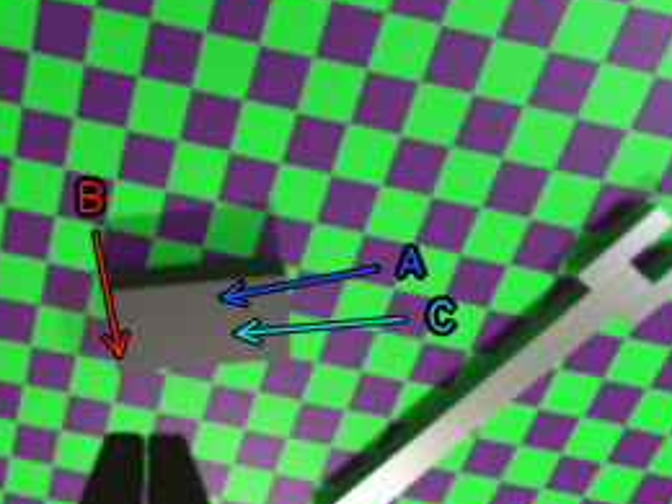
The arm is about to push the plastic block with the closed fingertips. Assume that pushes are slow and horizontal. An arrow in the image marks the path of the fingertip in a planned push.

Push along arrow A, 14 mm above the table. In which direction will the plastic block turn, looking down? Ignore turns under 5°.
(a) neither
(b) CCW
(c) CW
b
